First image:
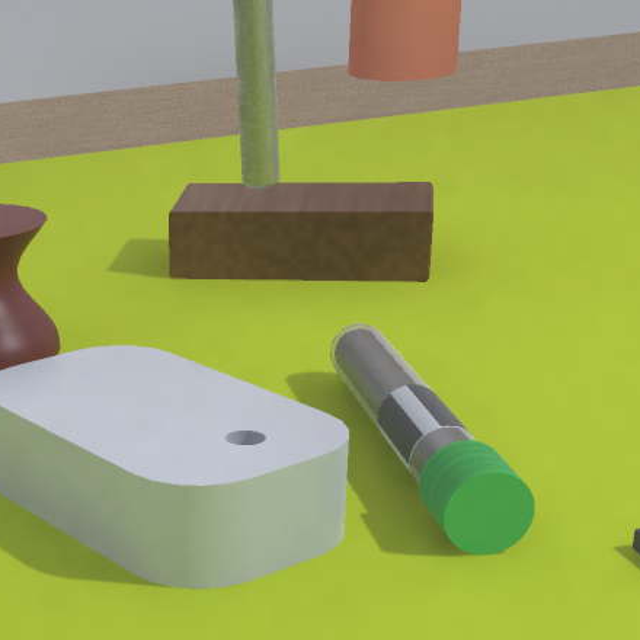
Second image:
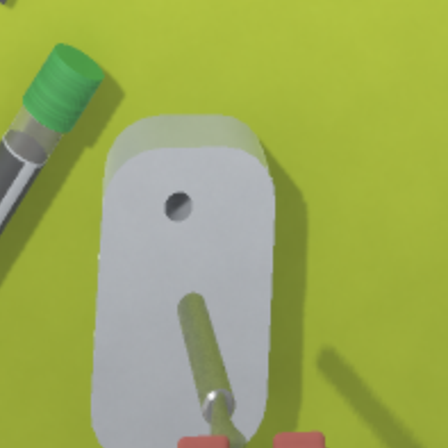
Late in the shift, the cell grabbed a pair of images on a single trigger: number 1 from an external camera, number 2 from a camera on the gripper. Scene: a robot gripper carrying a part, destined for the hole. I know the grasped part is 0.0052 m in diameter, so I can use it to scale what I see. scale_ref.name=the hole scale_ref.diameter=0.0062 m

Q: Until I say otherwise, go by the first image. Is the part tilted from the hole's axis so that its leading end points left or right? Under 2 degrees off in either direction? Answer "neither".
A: right

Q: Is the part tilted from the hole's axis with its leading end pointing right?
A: yes

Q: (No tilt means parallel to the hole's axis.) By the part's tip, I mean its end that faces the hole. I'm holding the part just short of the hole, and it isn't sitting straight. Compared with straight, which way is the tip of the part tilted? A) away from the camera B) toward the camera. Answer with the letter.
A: A

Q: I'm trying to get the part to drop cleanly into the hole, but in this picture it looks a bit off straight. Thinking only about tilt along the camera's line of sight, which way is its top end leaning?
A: Toward the camera

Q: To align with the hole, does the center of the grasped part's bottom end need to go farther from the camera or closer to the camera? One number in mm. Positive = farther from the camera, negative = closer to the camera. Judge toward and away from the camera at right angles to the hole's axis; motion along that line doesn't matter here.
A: 2.0

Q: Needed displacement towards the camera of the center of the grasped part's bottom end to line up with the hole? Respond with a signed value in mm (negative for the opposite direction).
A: -2.0

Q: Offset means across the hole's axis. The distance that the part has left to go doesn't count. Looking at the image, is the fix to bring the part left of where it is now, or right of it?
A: The fix is to bring it left.
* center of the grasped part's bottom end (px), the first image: (261,183)
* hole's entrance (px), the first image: (245,437)
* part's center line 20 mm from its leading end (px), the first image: (254,36)
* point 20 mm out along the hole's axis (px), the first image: (247,310)
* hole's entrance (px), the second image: (178,206)
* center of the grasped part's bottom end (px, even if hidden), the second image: (191,306)
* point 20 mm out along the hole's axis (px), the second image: (183,260)
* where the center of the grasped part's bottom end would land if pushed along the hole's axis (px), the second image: (179,194)
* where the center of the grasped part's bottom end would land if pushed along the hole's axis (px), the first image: (256,442)

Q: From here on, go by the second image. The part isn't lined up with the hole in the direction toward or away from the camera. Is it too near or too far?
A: Too near

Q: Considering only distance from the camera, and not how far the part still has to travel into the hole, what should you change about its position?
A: Move it farther from the camera
